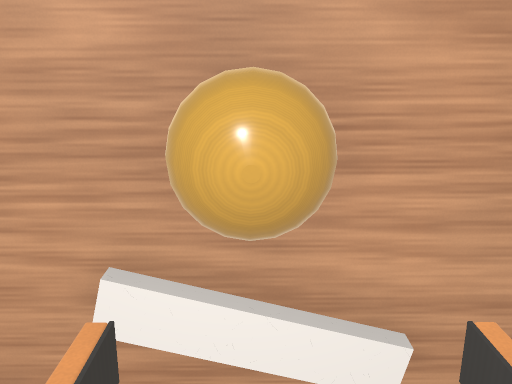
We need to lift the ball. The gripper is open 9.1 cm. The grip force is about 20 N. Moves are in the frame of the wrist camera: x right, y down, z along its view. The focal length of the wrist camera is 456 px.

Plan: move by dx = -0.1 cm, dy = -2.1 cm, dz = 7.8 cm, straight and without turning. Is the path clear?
Yes
